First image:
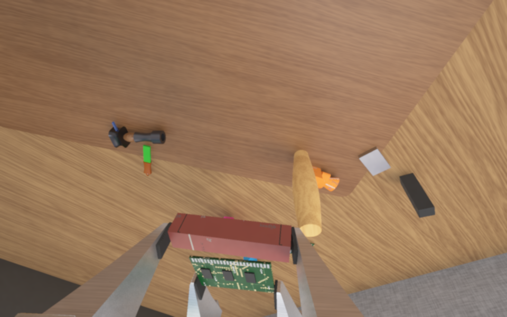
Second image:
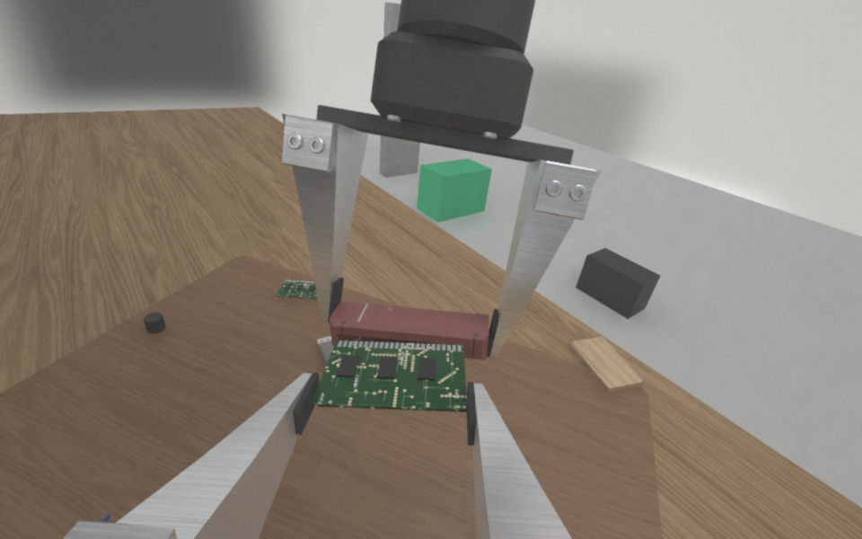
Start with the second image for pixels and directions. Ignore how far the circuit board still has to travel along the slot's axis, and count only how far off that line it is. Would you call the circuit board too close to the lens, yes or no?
Yes
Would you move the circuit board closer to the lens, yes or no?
No
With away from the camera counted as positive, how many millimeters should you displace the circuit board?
5.2 mm
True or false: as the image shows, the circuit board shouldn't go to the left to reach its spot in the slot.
False
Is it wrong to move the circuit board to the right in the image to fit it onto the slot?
Yes
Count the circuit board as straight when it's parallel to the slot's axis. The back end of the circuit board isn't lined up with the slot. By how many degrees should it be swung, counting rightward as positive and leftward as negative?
-5.4°
